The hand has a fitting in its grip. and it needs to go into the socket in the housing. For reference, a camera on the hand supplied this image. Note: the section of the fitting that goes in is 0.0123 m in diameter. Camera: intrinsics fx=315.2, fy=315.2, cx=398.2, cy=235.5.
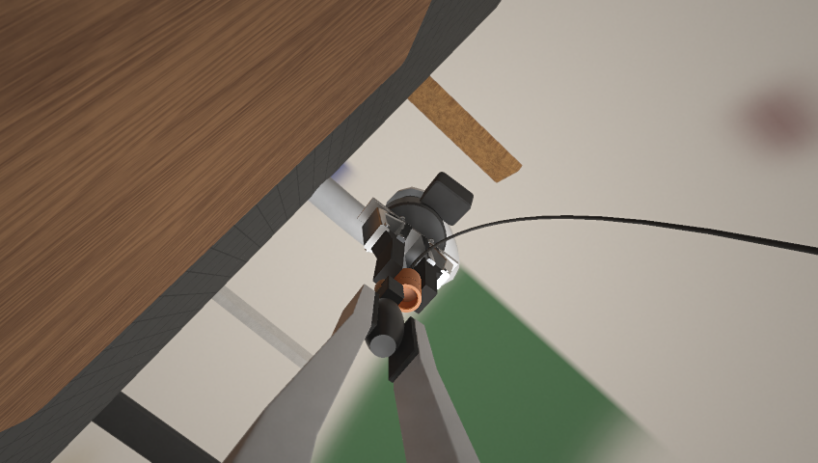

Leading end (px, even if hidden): (385, 288)
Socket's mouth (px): (405, 298)
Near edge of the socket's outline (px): (407, 288)
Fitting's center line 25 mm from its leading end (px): (384, 309)
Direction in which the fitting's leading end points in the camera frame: [-0.03, -0.24, 0.97]
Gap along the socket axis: 1.4 mm
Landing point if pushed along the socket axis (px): (385, 287)
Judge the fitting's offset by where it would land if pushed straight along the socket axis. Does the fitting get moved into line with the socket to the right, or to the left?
right
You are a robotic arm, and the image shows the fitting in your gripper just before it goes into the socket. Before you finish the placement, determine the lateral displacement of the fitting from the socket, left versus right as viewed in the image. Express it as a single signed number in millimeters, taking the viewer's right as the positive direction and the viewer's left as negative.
-12.5 mm
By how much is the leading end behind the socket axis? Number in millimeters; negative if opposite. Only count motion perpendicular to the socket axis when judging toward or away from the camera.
-5.2
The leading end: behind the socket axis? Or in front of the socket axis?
In front
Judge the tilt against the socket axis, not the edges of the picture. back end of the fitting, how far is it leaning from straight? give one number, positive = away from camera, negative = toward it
-4°
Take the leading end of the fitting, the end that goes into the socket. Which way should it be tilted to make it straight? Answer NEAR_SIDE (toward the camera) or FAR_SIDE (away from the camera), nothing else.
NEAR_SIDE
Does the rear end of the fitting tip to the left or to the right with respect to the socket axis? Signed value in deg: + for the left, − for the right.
-4
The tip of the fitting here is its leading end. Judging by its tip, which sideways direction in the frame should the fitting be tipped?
Right
